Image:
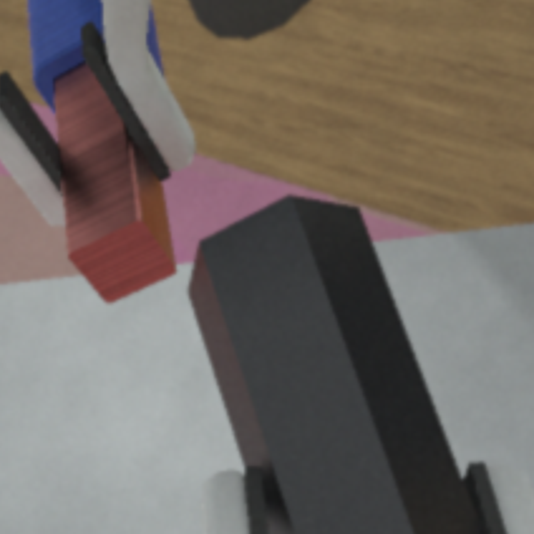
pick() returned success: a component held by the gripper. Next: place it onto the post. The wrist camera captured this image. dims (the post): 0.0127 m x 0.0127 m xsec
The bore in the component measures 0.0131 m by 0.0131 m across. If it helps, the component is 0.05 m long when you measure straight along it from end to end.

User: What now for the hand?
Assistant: Swing the component's tail end 8° left and 17° toward the camera, pivoting on its leading end. Shift the component 20.8 mm left and 8.6 mm away from the camera. Then guide it straight on.
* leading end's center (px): [269, 248]
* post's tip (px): [123, 264]
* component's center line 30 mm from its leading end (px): [340, 451]
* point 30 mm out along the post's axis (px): [143, 424]
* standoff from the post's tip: 11.4 mm
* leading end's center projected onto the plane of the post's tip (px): [256, 190]
